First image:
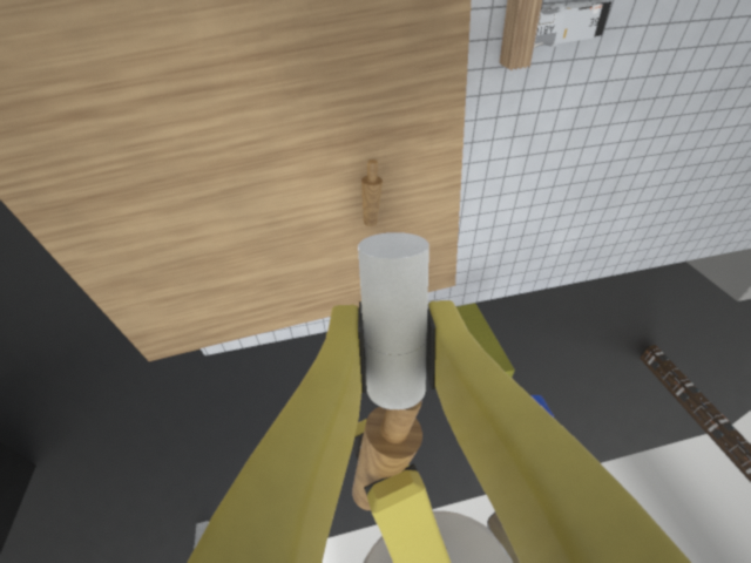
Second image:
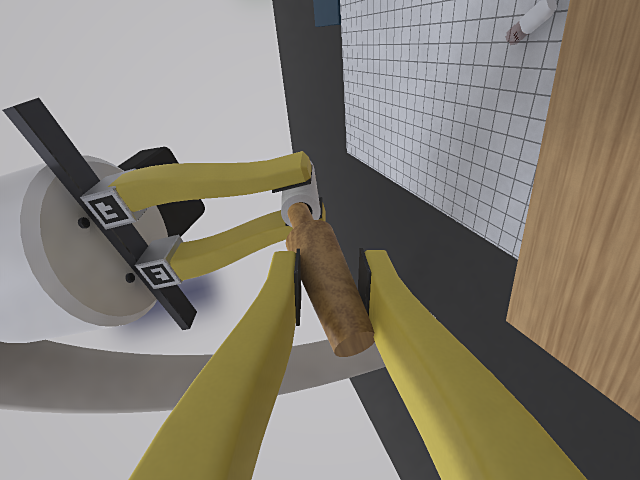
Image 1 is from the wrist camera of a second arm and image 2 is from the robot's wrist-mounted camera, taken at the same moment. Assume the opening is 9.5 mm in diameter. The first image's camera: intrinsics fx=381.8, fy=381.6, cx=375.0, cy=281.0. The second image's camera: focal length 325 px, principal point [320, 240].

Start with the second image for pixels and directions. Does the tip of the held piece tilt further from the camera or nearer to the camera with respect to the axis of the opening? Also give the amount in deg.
nearer, 10 degrees
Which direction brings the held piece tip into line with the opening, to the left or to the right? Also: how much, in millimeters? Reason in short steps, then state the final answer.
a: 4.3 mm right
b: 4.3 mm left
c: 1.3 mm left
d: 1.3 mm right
Tip at [297, 210], opening at [300, 212]
Gap along the axis ≈ 3.4 mm
Pushed straight in, it lands at [297, 206]
Its miss has a component of 3.2 px to the left
Scale that way ≈ 2.46 px/mm
Offset = 3.2 / 2.46 = 1.3 mm
Answer: d
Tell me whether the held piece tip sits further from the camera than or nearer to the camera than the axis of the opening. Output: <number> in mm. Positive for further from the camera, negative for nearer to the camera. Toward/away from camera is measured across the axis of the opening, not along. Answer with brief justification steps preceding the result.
The second image: tip at [297, 210], opening at [300, 212]
The first image: tip at [407, 397], opening at [396, 387]
Let g be the gap along the axis, d the offset away from the second image's camera, and s the offset to the right in the second image
s ≈ -1.3 mm
In the second image it looks -0.7 mm out along the axis: 0.5 g + 0.87 d + 0.01 s = -0.7
In the first image it looks 2.8 mm out along the axis: 0.74 g + 0.22 d - 0.64 s = 2.8
Solving: g = 3.5 mm, d = -2.8 mm
Answer: -2.8
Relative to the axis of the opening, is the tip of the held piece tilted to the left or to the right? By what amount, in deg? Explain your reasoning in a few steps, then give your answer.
Tip at [297, 210]
50 mm back along its center line: [343, 315]
If it were straight, that would be at [301, 303]
The difference has a component of 42.6 px to the right
At about 3.55 px/mm, that's 42.6 / 3.55 = 12.0 mm
Its rear end leans asin(12.0 / 50) = 14° that way, so its tip points to the left
Answer: left, 14 degrees
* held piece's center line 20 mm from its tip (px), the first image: [391, 435]
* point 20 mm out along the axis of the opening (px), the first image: [397, 438]
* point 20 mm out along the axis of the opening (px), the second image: [302, 240]
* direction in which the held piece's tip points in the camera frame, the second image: [-0.31, -0.67, 0.67]
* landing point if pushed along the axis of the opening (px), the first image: [407, 388]
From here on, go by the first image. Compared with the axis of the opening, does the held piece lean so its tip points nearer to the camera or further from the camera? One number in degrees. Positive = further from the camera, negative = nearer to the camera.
-10
